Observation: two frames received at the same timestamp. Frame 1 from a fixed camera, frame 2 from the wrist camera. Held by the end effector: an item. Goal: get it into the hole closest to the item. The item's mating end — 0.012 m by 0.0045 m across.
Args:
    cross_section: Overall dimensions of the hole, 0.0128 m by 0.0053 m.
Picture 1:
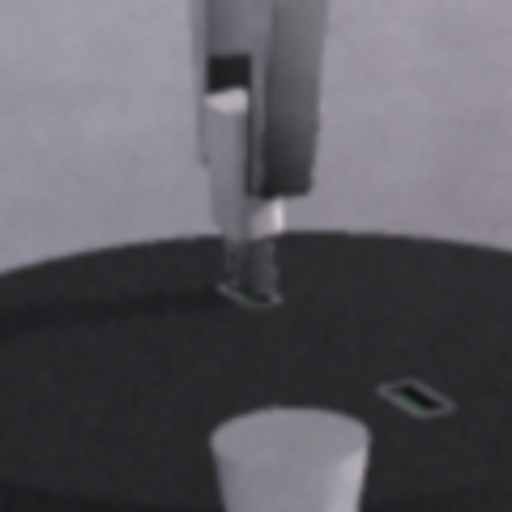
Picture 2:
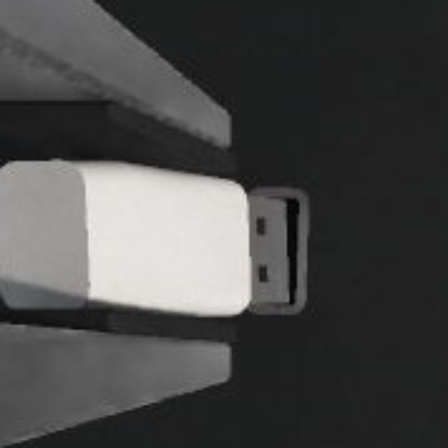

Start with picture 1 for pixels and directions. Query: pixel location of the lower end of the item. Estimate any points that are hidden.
[251, 285]
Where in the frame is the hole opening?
[250, 294]
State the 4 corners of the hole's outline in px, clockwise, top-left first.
[224, 287], [248, 283], [277, 300], [251, 305]
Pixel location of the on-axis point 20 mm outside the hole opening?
[247, 192]
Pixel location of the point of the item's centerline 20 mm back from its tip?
[243, 188]
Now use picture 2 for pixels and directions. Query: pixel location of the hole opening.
[275, 251]
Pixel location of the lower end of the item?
[270, 252]
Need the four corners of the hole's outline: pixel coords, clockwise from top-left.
[255, 196], [299, 197], [295, 305], [251, 304]
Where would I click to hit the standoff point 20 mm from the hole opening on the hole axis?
[191, 226]
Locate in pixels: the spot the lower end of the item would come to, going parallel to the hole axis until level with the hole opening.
[277, 254]
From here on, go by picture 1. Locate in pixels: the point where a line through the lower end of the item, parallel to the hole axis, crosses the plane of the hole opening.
[251, 294]
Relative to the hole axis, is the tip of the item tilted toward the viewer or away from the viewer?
Away
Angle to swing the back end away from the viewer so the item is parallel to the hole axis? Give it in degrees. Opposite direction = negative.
+7
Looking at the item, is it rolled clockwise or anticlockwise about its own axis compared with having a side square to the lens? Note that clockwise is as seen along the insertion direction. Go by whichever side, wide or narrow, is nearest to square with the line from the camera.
Anticlockwise
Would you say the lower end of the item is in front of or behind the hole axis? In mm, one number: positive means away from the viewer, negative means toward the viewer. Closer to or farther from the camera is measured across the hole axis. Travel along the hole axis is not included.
0
